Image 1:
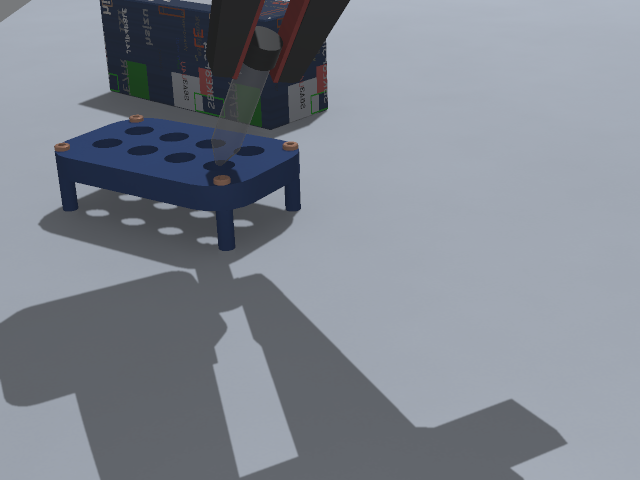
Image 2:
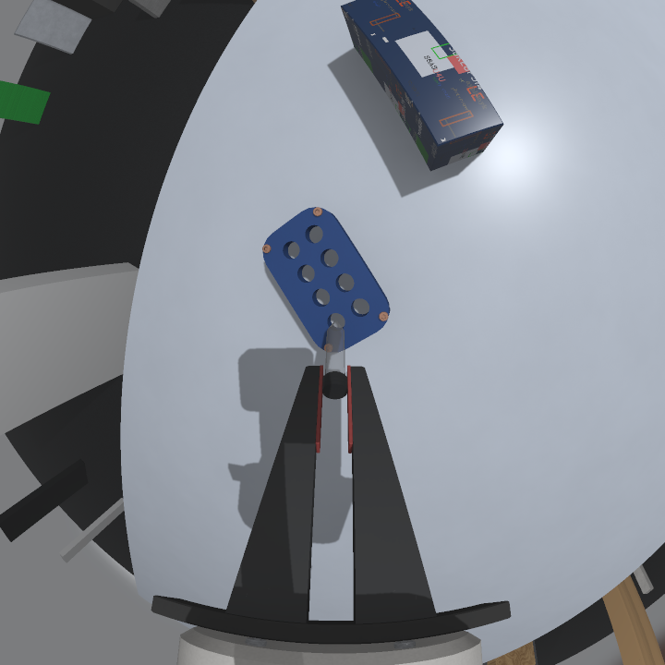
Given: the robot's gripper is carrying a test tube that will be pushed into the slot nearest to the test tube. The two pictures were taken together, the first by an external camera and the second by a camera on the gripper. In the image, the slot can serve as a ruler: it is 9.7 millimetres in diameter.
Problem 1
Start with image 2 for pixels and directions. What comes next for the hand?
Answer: Swing the test tube's back end 10.8 degrees left and 26.8 degrees up in the image, pivoting on its tip. Then push it straight in.
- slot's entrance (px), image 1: (218, 165)
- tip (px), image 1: (218, 163)
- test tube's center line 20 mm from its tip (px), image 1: (237, 112)
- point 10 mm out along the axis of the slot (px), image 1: (216, 133)
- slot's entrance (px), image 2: (336, 322)
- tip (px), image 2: (335, 322)
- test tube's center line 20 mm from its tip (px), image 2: (335, 348)
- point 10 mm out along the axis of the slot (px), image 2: (331, 326)
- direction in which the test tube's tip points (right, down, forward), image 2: [0.02, -0.64, 0.76]
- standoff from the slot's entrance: 1 mm
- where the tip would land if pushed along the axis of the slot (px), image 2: (336, 322)
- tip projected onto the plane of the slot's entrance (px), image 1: (218, 165)
